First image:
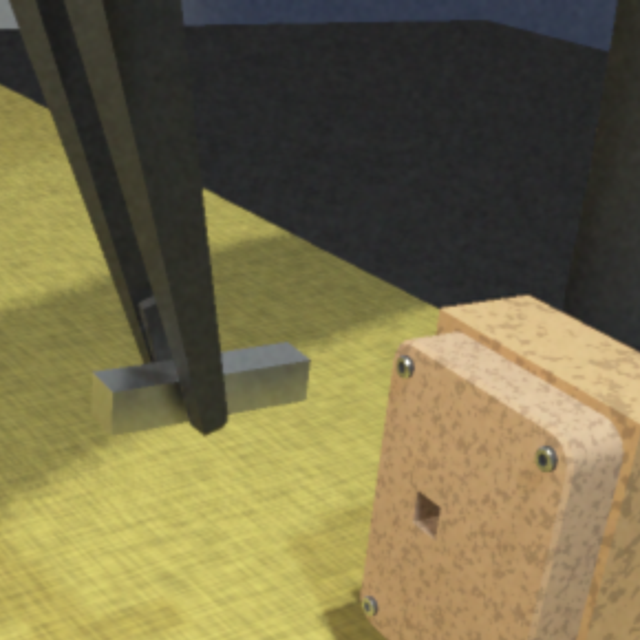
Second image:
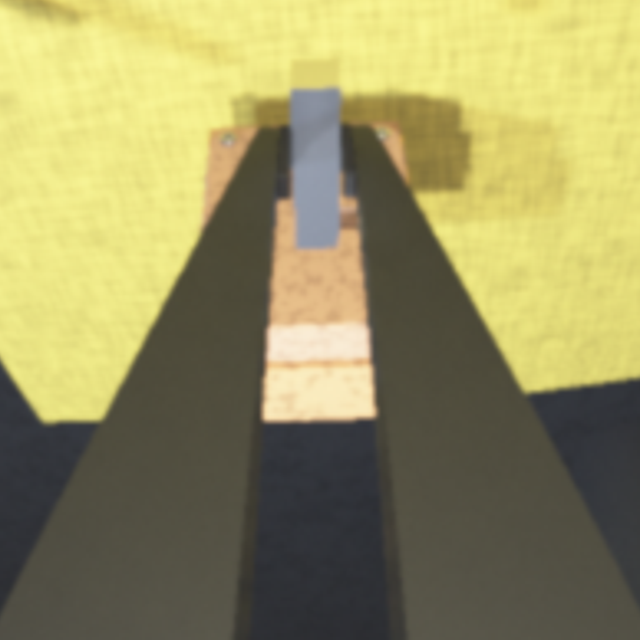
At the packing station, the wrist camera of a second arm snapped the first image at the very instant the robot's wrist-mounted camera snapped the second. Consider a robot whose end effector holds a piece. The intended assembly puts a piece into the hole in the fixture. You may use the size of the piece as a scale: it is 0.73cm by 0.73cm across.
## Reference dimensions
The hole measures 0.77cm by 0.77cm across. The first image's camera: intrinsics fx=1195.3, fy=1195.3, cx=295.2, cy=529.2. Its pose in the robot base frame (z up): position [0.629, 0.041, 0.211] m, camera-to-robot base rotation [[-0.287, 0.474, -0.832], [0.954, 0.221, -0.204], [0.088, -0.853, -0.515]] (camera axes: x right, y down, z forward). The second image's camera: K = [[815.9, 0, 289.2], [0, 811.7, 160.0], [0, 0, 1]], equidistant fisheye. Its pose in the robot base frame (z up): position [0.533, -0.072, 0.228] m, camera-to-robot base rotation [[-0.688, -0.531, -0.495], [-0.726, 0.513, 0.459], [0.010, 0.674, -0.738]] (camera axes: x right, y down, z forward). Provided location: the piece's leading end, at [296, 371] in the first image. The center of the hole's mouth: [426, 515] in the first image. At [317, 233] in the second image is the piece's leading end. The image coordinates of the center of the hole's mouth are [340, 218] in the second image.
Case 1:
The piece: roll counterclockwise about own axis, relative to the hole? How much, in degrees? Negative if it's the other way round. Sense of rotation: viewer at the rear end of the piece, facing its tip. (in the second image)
-1
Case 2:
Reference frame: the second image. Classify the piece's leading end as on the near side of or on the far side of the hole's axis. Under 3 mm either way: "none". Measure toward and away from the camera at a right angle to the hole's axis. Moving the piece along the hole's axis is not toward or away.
Near side
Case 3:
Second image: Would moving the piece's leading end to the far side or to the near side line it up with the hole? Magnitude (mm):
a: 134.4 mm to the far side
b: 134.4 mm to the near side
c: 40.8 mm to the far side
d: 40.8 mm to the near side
c
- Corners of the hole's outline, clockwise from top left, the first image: [418, 490], [440, 507], [435, 540], [412, 522]
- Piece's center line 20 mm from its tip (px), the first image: [188, 389]
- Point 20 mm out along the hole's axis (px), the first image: [344, 535]
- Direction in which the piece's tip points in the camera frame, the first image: [0.85, -0.21, 0.49]
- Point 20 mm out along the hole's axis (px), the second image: [341, 158]
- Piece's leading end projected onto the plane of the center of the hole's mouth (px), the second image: [318, 358]
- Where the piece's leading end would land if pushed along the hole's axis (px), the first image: [481, 340]
